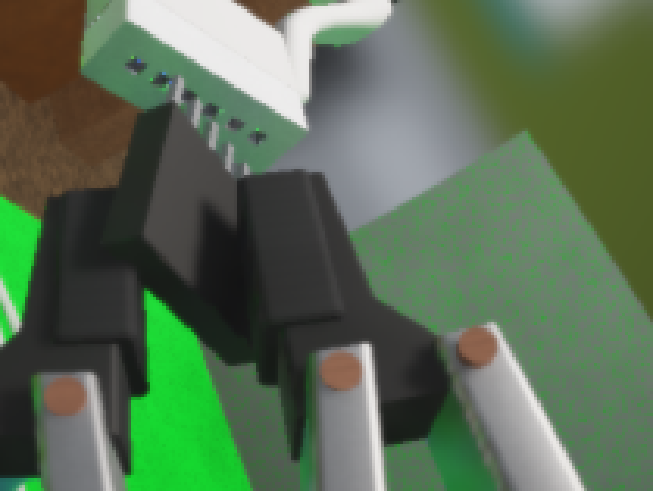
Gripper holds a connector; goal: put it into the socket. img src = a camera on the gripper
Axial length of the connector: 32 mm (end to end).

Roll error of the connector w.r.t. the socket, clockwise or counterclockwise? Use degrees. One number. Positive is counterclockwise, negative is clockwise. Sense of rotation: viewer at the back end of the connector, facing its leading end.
-20
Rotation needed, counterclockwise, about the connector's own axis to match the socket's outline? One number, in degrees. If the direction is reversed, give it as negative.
+20
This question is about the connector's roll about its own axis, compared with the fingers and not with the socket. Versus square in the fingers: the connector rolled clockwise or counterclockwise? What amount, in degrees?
28 degrees counterclockwise
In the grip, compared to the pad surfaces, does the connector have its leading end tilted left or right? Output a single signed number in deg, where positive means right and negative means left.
+12
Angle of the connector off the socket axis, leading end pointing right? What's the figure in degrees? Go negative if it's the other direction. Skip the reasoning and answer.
+12
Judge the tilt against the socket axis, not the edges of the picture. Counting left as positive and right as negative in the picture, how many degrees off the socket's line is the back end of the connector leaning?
12°
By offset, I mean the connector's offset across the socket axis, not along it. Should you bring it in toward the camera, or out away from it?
In toward the camera
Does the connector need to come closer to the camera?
Yes.
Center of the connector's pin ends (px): (219, 135)
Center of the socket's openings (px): (199, 104)
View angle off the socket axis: 41 degrees
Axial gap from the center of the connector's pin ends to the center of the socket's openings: 5 mm
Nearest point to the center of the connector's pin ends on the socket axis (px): (201, 125)
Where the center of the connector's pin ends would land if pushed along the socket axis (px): (216, 113)
